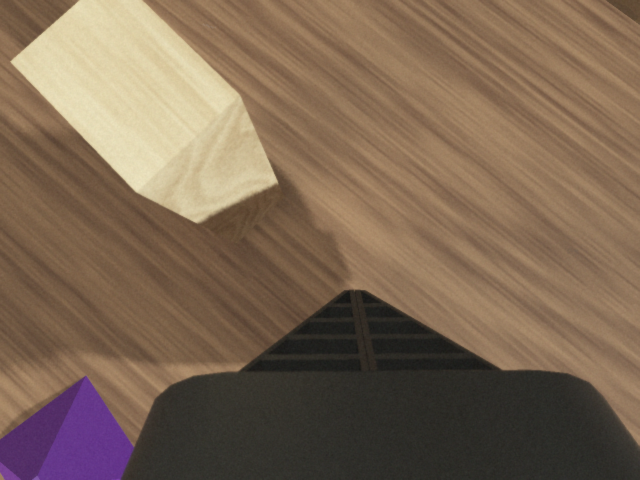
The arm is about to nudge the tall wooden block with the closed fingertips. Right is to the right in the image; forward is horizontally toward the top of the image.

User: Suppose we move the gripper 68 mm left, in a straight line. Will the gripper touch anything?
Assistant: No

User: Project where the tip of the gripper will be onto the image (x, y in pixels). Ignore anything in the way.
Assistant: [154, 300]
